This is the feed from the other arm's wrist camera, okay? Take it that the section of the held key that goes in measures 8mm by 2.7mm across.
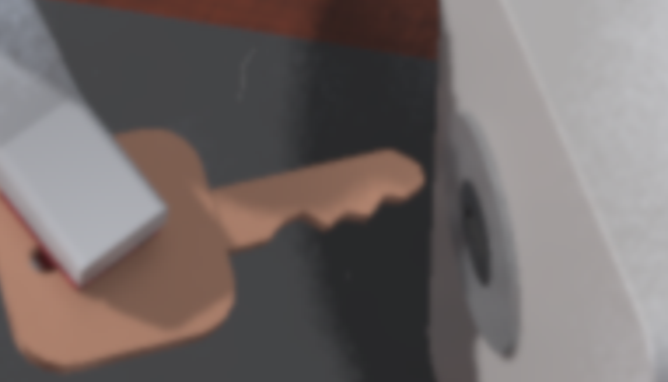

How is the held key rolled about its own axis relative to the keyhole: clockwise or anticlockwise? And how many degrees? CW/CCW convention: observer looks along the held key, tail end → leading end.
Clockwise, 25°

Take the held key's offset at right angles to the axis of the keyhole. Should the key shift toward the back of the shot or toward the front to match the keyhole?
Toward the front

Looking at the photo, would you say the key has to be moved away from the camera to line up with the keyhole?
No

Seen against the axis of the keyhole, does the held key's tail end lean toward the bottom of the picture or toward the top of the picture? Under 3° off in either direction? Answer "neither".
neither

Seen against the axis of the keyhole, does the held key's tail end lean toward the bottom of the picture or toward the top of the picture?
Down

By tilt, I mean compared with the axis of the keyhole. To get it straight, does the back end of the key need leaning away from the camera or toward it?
Away from the camera

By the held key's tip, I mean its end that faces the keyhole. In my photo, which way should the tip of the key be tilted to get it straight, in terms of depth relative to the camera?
Toward the camera

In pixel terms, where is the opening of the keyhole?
x=475, y=232

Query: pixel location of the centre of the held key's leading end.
x=419, y=177

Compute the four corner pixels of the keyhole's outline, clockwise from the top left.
x=466, y=199, x=486, y=248, x=485, y=266, x=466, y=217

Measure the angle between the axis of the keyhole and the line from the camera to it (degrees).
78°

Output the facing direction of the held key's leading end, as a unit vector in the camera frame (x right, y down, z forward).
[0.92, -0.17, 0.36]

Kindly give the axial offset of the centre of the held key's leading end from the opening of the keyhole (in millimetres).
5.2 mm

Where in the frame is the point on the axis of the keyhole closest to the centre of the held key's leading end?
x=436, y=240

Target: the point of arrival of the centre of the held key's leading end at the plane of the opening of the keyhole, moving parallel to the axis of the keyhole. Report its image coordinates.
x=457, y=169
